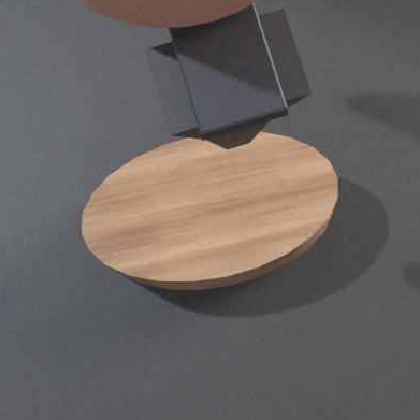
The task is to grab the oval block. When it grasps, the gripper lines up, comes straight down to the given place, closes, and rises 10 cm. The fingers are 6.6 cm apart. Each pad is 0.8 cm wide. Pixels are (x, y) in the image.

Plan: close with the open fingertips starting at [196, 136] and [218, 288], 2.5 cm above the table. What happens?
It's held firmly, and lifts cleanly.
